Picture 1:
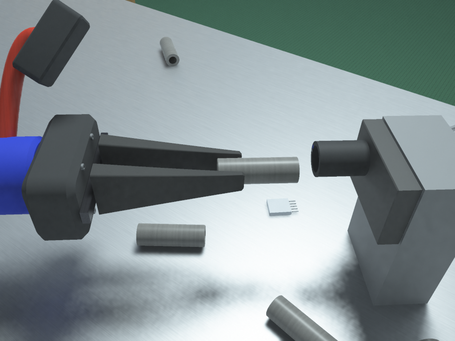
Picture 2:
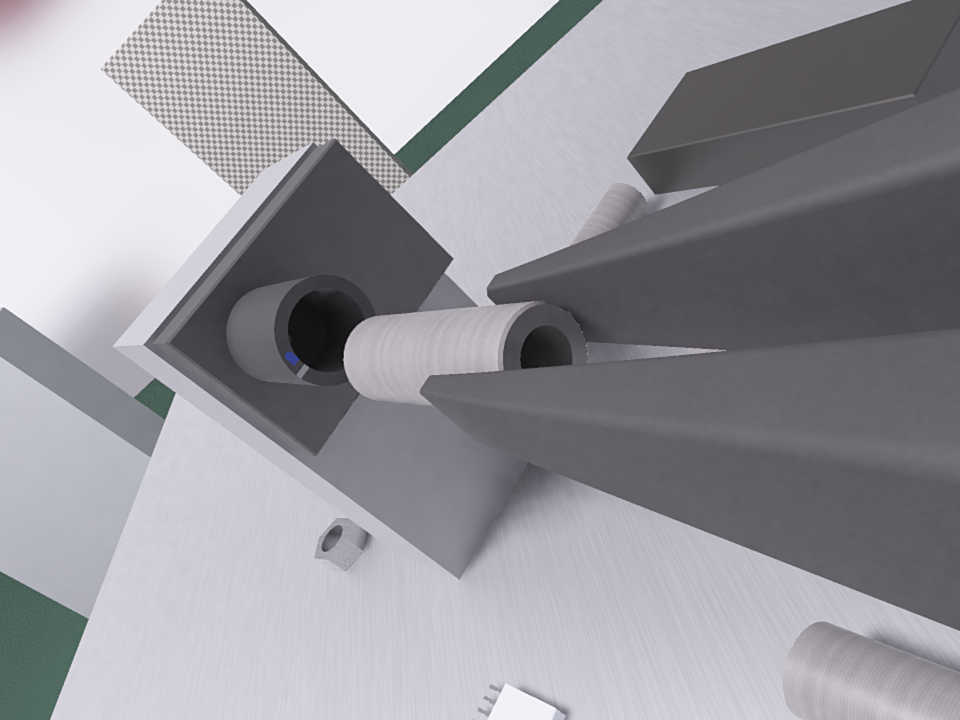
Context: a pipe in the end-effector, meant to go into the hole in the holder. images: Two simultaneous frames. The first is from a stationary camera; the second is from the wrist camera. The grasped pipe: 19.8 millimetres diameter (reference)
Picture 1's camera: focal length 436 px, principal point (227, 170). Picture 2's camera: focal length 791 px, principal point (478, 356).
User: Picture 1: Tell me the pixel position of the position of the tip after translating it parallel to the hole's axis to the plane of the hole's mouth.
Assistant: (313, 169)
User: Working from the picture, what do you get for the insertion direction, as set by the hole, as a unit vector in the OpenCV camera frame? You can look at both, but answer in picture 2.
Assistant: [-0.57, 0.00, 0.82]
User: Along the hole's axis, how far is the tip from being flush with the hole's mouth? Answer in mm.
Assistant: 12.5 mm
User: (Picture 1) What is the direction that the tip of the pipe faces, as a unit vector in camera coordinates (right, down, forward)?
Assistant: [1.00, -0.02, 0.06]
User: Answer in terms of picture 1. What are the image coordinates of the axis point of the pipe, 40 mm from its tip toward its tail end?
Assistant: (243, 171)
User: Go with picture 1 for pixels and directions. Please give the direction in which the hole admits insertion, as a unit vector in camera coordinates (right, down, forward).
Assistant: [1.00, -0.02, 0.06]
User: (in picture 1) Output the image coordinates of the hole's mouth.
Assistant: (315, 159)
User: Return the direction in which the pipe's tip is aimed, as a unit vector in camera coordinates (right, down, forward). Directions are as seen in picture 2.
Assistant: [-0.57, 0.00, 0.82]
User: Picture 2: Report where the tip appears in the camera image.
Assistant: (382, 358)
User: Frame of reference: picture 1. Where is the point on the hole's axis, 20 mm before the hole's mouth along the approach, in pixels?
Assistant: (288, 159)
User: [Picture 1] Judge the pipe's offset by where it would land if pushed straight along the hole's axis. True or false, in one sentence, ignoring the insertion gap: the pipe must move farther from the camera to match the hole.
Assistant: False, it must not move farther from the camera.
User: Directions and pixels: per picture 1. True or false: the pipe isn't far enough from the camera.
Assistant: False
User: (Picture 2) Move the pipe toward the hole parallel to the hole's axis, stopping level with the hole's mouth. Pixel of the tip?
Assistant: (359, 358)
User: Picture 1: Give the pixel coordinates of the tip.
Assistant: (296, 169)
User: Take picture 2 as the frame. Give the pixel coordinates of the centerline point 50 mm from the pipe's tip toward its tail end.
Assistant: (512, 358)
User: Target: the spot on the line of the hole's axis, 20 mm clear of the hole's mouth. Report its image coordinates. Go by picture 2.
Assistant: (365, 327)
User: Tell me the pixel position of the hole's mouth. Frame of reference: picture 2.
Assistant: (328, 330)
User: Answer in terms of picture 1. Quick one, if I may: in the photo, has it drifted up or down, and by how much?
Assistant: Down, 7.8 mm
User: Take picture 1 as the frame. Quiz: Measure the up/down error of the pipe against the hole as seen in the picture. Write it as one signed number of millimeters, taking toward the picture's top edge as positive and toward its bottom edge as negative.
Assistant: -7.8 mm
